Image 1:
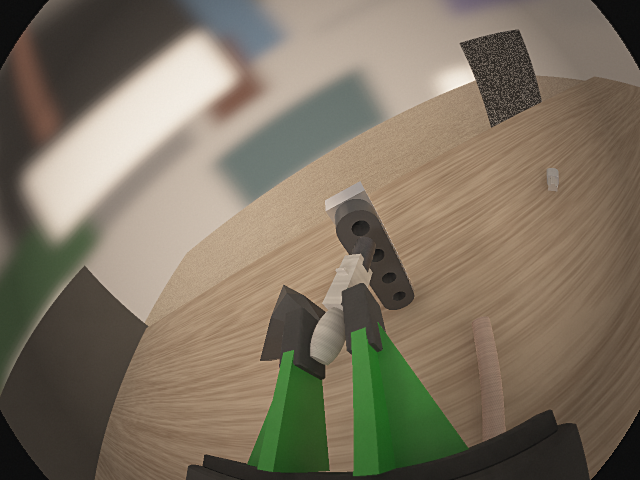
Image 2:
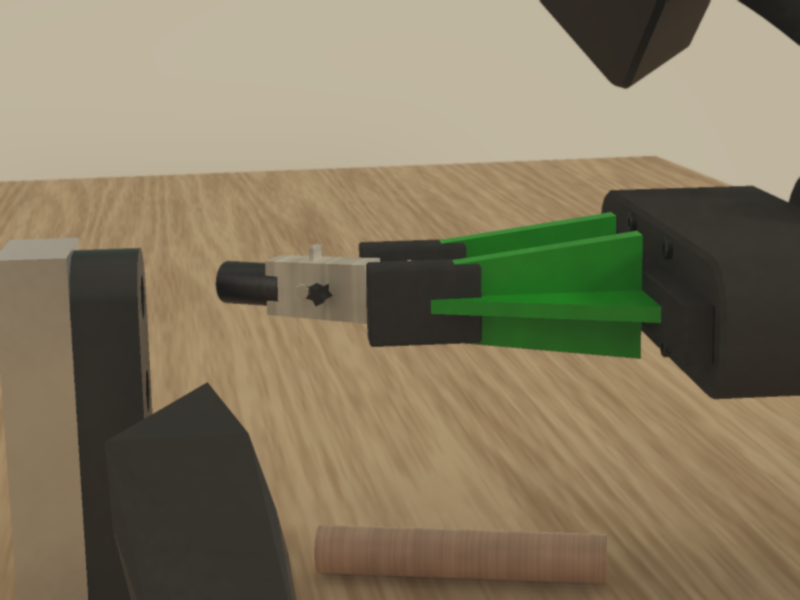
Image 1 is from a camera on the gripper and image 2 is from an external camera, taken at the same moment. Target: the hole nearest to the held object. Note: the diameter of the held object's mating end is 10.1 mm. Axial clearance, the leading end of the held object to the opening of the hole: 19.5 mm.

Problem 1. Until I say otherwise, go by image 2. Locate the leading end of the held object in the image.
[225, 281]

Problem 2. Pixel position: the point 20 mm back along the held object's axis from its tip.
[301, 286]

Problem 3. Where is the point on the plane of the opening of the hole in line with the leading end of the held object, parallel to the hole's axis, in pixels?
[142, 284]

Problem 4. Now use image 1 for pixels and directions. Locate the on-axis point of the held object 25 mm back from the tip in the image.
[350, 286]

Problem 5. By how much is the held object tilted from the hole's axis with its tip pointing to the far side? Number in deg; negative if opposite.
-6

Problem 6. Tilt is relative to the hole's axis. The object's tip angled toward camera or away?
toward

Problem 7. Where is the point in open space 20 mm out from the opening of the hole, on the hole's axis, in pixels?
[366, 249]

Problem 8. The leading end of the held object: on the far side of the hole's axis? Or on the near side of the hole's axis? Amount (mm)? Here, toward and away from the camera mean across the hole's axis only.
3.0 mm to the near side

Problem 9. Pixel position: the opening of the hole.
[360, 228]

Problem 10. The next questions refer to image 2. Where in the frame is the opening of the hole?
[142, 297]

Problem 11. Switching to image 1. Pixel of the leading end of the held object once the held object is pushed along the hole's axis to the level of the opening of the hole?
[360, 223]

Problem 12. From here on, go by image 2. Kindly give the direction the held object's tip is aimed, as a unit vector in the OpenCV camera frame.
[-0.93, -0.06, 0.37]

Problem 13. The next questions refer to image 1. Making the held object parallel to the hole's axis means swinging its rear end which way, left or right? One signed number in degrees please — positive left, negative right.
-26

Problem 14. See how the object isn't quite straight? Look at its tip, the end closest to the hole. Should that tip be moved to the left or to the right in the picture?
Left

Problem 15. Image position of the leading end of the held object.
[366, 243]

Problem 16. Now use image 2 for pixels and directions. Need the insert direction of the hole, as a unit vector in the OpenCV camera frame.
[-1.00, 0.04, -0.08]

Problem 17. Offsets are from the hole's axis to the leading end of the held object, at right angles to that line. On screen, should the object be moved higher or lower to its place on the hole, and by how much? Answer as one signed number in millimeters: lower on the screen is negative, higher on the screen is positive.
-3.0 mm

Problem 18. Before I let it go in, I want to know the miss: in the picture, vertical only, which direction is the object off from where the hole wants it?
Up
